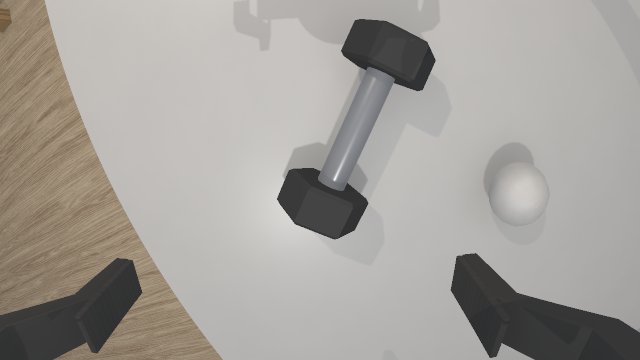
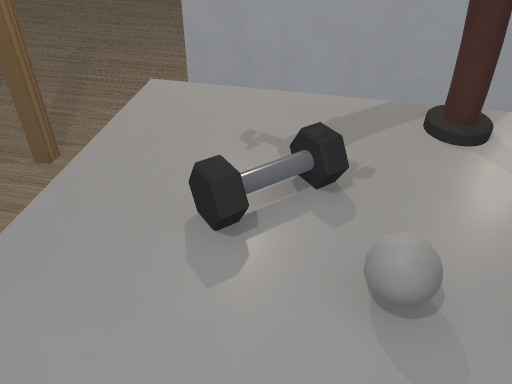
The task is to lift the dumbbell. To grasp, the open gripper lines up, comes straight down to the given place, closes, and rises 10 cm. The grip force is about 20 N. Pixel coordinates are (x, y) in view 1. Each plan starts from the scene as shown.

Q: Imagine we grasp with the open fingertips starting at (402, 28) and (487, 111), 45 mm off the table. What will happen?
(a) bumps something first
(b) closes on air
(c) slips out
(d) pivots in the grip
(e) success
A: a

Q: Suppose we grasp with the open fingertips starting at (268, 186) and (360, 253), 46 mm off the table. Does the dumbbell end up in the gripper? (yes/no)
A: no

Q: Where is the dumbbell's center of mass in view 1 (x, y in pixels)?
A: (355, 129)
